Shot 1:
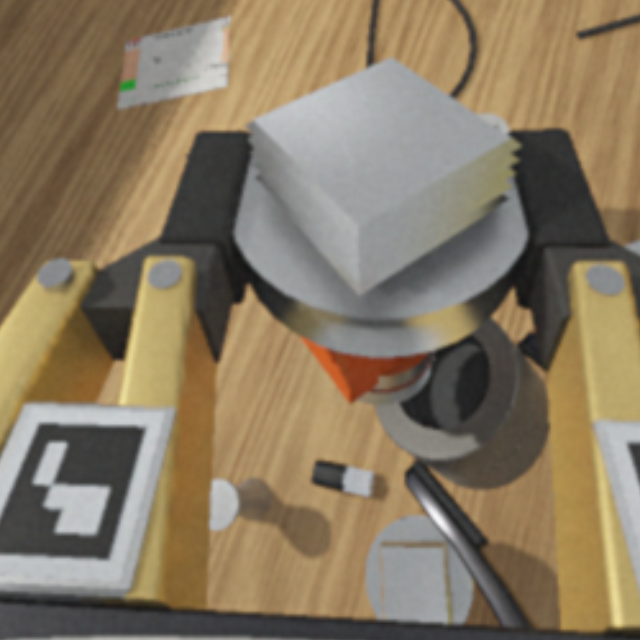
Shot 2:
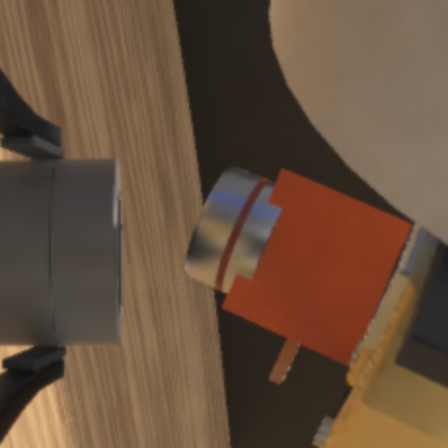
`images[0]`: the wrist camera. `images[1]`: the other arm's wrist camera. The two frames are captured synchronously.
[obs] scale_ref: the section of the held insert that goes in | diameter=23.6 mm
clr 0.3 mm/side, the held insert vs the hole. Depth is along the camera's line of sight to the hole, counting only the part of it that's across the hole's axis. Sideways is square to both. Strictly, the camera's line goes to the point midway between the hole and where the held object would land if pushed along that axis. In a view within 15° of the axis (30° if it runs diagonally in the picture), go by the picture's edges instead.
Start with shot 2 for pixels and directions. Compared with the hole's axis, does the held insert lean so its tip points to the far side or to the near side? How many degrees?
16° to the far side
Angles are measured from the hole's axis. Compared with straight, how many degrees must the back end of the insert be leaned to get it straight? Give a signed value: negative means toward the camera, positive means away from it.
+16°
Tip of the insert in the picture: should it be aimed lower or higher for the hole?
lower
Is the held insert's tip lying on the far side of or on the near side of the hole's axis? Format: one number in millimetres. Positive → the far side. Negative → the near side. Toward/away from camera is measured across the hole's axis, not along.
3.6
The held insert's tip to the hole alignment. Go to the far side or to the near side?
near side
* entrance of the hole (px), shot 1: (440, 375)
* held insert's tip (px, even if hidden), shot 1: (378, 354)
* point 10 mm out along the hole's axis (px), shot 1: (422, 358)
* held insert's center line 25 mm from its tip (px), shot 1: (378, 288)
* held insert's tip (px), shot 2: (210, 220)
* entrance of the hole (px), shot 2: (119, 251)
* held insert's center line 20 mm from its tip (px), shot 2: (302, 260)
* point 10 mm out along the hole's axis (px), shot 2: (171, 251)
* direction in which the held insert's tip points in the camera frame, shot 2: [-0.85, -0.40, 0.35]
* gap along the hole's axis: 17.8 mm
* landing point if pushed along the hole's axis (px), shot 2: (120, 221)
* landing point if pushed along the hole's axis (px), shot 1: (414, 385)
